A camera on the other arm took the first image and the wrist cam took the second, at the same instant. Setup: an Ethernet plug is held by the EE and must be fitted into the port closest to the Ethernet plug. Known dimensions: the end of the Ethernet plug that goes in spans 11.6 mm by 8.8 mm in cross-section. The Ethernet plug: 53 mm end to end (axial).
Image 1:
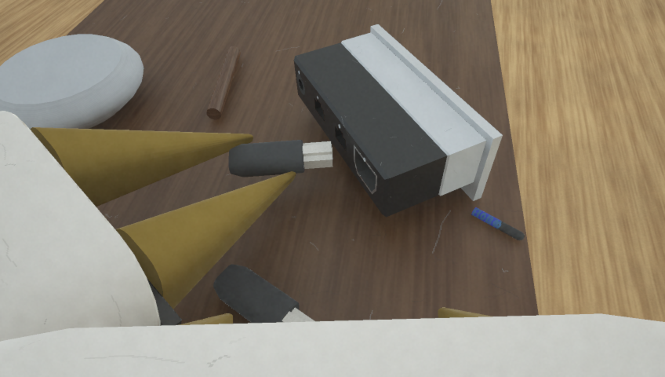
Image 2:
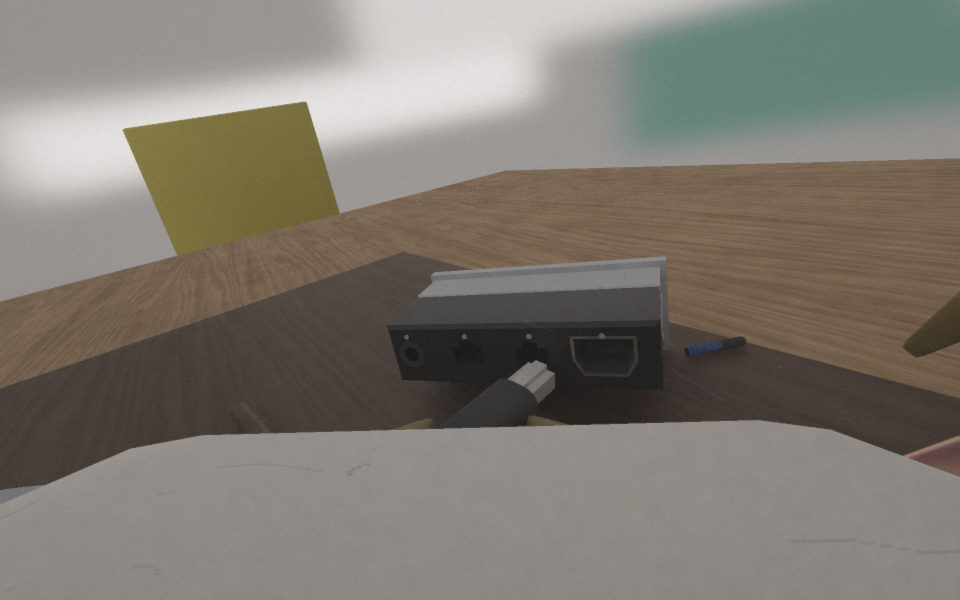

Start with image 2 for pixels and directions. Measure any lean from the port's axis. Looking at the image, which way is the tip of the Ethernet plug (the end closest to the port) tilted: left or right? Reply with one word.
right

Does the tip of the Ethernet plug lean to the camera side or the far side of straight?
It leans to the camera side, by 10.4°.

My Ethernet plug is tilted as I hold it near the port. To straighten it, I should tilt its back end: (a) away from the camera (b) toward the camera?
b

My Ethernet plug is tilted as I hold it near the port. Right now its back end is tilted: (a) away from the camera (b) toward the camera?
a

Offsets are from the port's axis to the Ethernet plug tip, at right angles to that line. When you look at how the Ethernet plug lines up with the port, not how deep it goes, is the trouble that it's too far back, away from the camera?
Yes

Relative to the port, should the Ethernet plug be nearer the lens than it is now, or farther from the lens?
Nearer

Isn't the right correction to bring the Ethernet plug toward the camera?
Yes

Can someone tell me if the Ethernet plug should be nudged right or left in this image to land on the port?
It should be nudged left.

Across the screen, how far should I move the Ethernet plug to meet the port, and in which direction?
6.0 mm to the left

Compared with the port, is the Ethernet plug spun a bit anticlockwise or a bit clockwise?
clockwise

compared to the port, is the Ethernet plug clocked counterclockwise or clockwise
clockwise

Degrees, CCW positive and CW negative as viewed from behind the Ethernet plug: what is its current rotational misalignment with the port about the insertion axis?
-9.4°
